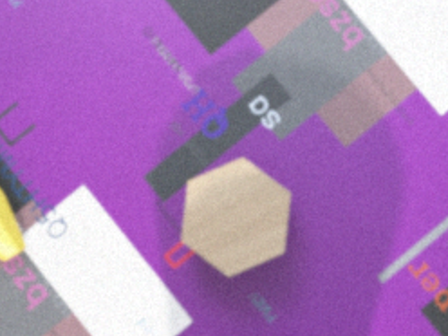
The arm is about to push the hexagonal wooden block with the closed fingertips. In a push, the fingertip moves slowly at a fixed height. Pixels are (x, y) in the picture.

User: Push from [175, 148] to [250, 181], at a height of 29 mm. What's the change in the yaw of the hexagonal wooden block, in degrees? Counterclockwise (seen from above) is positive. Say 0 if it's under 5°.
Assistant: -24
